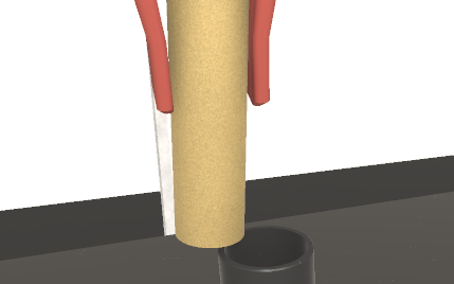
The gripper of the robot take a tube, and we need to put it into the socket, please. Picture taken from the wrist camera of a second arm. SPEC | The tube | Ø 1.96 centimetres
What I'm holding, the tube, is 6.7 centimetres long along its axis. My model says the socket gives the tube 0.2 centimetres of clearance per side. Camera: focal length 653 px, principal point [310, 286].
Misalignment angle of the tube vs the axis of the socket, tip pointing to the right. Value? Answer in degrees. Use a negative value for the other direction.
-4.7
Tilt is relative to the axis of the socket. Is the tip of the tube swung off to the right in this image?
No.
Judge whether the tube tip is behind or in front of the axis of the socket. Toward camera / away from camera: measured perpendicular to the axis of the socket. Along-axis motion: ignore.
behind
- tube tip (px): [210, 232]
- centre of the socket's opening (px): [266, 246]
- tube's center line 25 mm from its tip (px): [209, 148]
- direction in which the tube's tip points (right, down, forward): [-0.07, 0.86, 0.50]
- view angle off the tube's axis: 64.3 degrees
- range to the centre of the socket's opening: 18.6 cm
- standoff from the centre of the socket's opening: 2.6 mm
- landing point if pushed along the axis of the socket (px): [210, 240]
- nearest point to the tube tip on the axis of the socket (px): [265, 238]
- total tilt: 4.8 degrees
